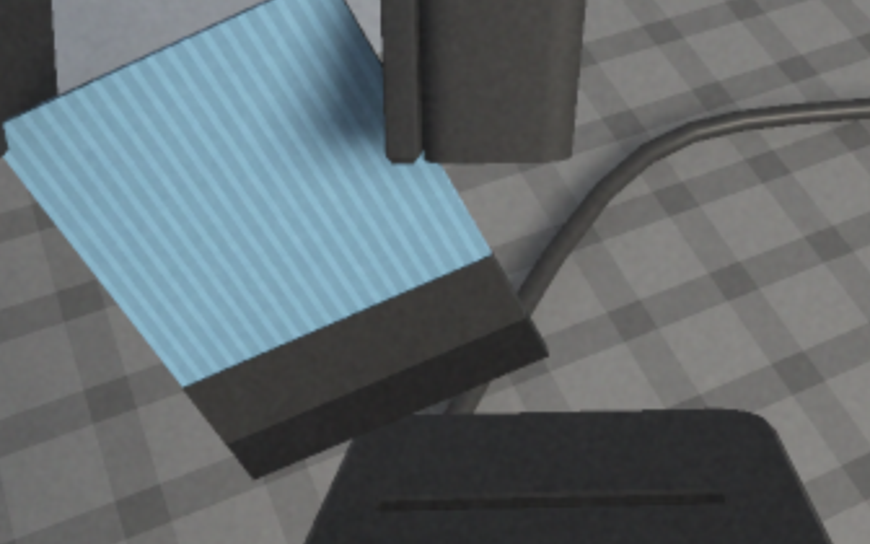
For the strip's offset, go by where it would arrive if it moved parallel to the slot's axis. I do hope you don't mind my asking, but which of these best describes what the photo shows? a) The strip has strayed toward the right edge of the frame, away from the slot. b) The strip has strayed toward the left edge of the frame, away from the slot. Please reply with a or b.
b
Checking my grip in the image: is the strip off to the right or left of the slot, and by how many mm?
Left, 11.2 mm
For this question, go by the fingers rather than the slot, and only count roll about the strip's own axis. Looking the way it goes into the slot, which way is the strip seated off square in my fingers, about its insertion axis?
Counterclockwise
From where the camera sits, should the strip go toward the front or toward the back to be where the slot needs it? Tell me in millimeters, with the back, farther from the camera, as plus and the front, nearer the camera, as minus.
-2.7 mm
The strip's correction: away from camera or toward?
Toward the camera.
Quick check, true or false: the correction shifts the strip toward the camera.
True
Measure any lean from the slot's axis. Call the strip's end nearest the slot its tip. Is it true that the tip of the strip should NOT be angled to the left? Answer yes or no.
no
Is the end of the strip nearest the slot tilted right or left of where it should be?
right
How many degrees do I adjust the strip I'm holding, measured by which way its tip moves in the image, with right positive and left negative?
-24.9°
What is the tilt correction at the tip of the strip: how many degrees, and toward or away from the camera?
22.6° toward the camera
